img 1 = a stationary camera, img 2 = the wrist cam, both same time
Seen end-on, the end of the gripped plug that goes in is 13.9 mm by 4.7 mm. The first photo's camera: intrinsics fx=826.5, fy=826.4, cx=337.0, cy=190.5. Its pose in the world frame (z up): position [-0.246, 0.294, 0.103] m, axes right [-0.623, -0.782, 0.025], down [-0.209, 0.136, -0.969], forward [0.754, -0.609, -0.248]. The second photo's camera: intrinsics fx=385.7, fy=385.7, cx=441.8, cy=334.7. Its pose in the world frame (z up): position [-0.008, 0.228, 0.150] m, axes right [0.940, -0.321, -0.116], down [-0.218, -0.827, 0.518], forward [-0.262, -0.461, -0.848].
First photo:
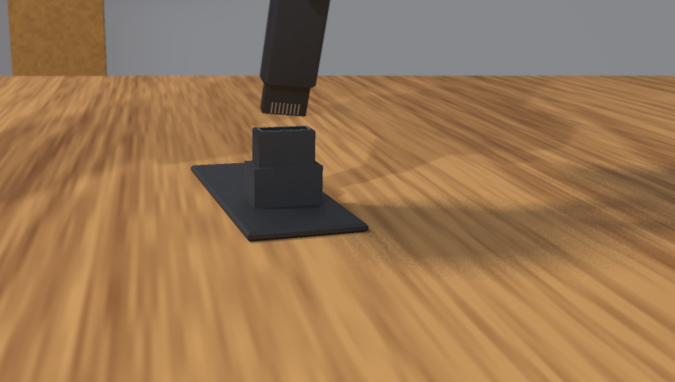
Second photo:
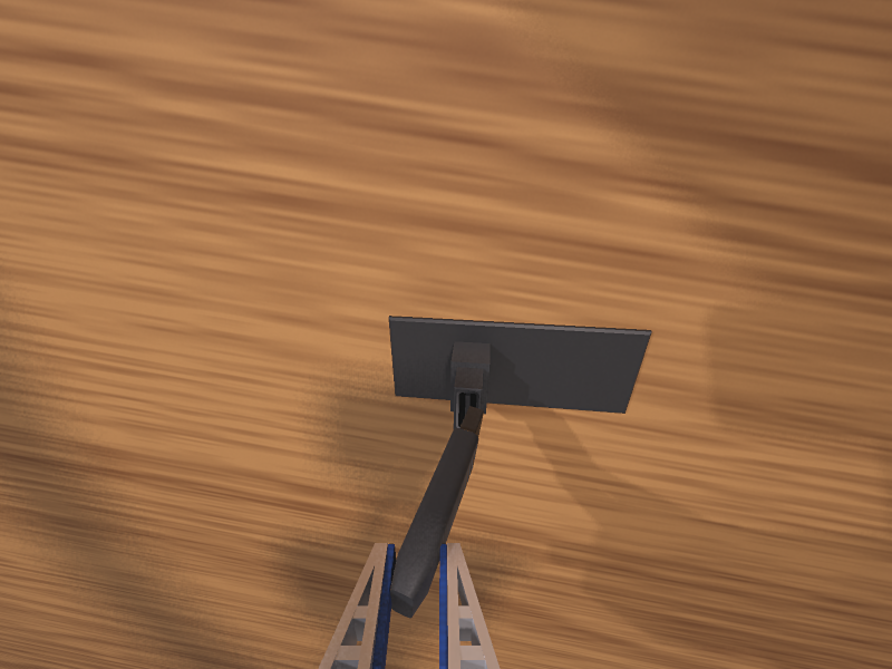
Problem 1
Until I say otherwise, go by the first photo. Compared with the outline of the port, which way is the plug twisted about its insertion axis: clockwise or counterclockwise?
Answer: It's twisted clockwise.
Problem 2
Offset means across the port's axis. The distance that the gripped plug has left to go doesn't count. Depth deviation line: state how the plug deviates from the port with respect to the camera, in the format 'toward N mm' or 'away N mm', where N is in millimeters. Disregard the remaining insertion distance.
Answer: away 2.4 mm
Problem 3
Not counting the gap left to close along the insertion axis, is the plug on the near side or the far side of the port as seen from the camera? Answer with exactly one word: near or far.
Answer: far
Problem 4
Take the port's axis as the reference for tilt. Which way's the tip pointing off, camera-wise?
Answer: Away from the camera.
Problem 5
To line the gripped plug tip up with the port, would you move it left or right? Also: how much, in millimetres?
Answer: right, 0.3 mm
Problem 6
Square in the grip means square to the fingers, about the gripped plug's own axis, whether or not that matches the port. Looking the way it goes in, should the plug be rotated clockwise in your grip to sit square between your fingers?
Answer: No
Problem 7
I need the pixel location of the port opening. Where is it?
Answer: (283, 128)
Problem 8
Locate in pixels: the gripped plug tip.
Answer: (282, 112)
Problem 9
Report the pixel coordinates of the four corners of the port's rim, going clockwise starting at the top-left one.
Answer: (258, 128), (303, 126), (309, 129), (262, 131)
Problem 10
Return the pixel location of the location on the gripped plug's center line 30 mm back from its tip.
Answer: (297, 18)
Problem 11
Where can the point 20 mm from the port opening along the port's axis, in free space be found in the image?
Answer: (284, 63)
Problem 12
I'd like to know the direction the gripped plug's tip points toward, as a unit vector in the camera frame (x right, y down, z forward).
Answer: [-0.17, 0.88, 0.43]
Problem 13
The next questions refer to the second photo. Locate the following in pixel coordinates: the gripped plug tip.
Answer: (473, 422)
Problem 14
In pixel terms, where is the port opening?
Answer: (467, 410)
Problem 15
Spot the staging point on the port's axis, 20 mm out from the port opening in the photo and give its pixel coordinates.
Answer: (462, 461)
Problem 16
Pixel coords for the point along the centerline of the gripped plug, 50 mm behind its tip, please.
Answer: (404, 596)
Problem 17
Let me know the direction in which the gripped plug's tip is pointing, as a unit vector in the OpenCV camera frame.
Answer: [0.35, -0.55, 0.76]
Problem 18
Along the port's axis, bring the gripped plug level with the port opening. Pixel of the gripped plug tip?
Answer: (474, 412)
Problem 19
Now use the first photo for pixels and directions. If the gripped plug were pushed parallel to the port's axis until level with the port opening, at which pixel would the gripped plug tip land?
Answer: (282, 127)
